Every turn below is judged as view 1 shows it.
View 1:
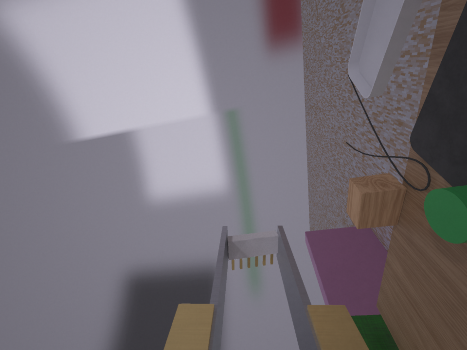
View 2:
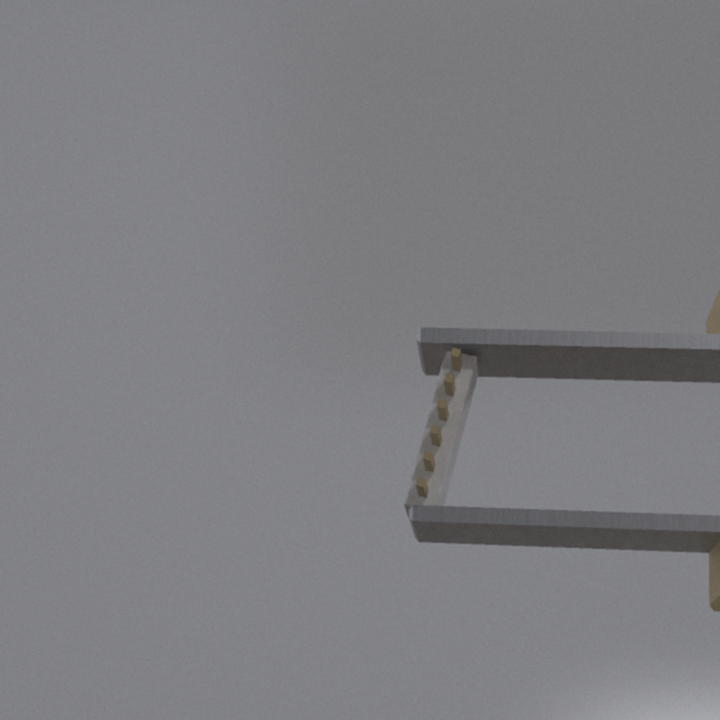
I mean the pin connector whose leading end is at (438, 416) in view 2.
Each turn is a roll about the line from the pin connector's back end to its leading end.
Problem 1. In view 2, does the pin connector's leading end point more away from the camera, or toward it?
toward

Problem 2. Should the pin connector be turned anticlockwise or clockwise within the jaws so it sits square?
clockwise
